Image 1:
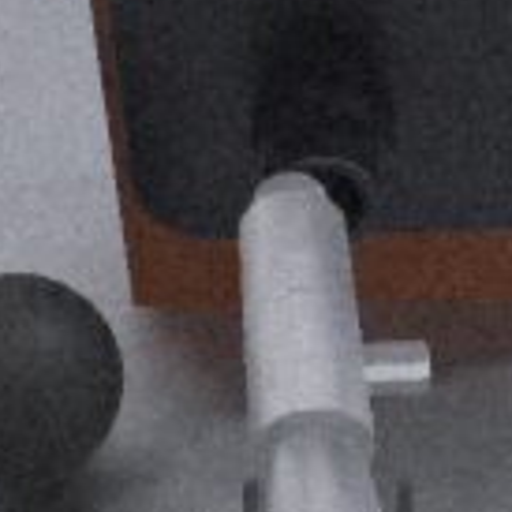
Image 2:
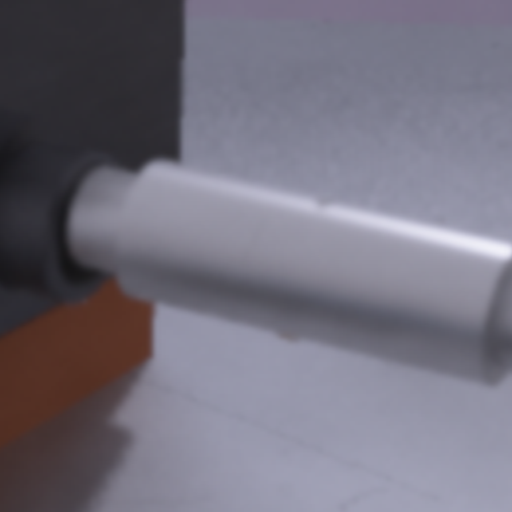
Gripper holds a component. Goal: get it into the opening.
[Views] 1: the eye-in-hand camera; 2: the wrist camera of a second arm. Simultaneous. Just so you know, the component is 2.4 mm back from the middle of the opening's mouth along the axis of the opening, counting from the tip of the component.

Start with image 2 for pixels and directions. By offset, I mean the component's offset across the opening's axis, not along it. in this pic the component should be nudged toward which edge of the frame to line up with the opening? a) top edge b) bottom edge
b
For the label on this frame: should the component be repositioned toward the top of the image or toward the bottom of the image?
Bottom
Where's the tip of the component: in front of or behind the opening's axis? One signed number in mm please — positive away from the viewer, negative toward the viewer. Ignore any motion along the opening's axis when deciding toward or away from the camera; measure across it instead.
-4.3
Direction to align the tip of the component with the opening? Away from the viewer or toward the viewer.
away
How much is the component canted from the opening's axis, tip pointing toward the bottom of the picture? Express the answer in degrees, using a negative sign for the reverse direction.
0
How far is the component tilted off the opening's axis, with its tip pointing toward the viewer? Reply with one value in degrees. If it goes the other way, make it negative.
5
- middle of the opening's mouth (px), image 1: (322, 206)
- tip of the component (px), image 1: (289, 200)
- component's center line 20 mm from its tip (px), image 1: (301, 328)
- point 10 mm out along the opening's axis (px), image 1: (322, 264)
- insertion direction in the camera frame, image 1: [0.01, -0.60, 0.80]
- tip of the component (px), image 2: (91, 215)
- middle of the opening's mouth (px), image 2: (89, 230)
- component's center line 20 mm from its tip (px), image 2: (315, 268)
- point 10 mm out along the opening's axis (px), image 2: (191, 254)
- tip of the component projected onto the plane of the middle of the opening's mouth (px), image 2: (66, 209)
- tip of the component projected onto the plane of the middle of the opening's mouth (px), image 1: (289, 187)
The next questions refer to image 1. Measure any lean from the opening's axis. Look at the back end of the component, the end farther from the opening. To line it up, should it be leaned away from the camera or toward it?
Toward it
